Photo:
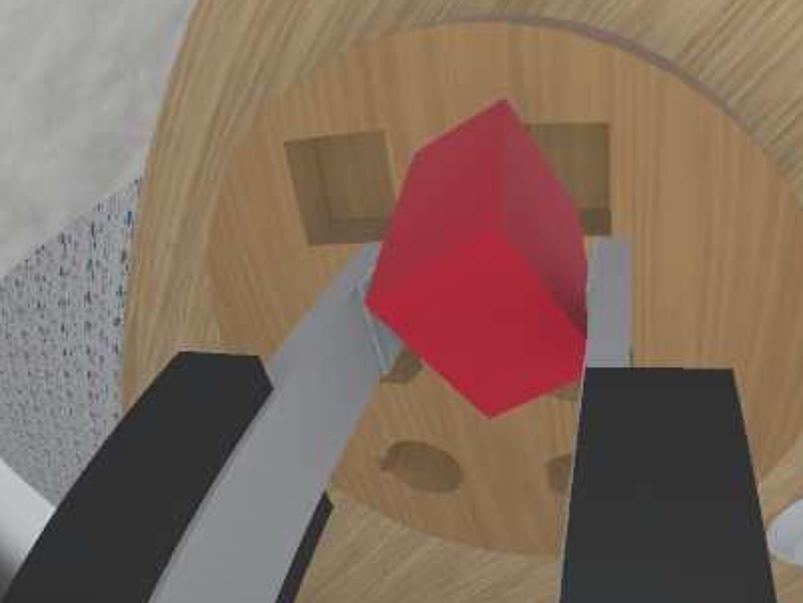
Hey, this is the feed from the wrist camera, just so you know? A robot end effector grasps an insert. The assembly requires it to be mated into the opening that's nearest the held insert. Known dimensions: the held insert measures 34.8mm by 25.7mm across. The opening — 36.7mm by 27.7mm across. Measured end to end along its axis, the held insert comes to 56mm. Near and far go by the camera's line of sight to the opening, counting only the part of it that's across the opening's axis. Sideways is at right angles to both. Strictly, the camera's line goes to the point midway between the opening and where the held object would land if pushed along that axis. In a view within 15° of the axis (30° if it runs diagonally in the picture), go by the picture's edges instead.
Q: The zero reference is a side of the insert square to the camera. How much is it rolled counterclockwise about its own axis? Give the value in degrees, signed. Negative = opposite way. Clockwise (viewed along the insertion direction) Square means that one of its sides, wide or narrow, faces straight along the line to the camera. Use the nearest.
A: 36
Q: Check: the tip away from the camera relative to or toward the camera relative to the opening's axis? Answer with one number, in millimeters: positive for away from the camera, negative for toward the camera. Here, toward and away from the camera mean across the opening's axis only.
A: -4.8
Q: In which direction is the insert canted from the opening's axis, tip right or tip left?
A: Left
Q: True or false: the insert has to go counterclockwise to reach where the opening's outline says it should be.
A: False.
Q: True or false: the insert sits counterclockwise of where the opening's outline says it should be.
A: True.
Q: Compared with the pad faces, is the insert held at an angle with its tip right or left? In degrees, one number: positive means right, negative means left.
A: -10
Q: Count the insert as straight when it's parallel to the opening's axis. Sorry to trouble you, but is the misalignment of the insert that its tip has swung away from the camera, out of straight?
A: No
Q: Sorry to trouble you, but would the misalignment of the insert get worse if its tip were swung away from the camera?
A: No
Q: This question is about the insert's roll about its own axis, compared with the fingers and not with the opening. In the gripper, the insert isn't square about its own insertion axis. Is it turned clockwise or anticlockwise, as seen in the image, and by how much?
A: anticlockwise, 25°
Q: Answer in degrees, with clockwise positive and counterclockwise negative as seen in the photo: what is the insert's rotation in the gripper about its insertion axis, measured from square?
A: -25°
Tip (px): (497, 180)
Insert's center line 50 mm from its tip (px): (491, 314)
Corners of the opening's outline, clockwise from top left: (514, 124), (609, 122), (611, 236), (523, 236)
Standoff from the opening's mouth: 30.1 mm
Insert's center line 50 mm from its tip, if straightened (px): (434, 285)
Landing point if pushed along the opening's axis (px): (520, 145)
